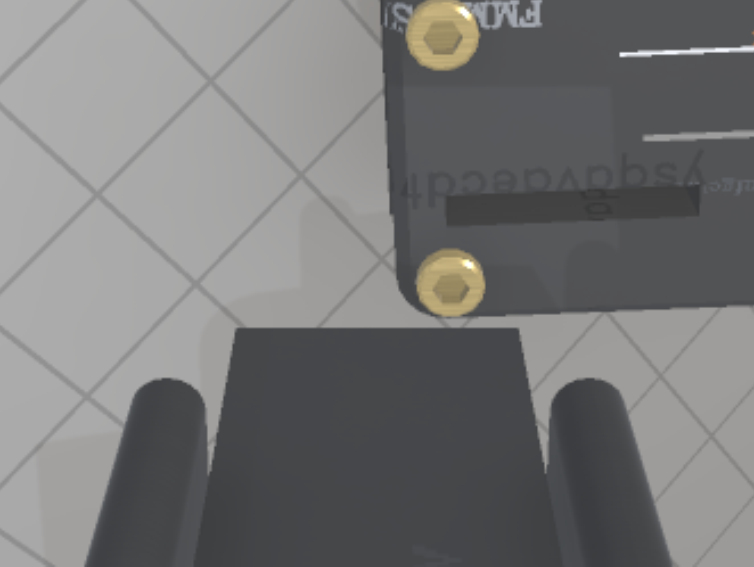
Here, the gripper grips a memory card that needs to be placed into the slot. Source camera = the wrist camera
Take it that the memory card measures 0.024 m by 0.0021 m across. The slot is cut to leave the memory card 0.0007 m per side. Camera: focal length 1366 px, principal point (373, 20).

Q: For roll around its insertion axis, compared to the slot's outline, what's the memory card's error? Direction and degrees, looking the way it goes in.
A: Clockwise 3°

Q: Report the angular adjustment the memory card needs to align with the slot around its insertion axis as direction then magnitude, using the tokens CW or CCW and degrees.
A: CCW 3

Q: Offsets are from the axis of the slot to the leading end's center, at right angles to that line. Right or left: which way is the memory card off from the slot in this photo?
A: It's off to the left.

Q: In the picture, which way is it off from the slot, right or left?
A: left
